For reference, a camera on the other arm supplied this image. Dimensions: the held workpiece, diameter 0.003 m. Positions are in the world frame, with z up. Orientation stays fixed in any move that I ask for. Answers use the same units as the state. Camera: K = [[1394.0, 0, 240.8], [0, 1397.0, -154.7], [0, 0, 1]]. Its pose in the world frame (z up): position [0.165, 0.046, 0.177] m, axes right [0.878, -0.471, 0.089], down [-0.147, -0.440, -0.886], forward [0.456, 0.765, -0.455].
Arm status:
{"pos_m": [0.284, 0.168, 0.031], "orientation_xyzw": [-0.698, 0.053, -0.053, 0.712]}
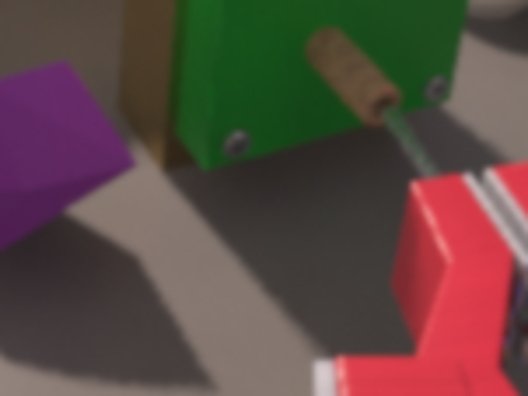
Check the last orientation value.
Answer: [-0.698, 0.053, -0.053, 0.712]

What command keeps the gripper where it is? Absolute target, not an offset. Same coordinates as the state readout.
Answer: [0.284, 0.168, 0.031]
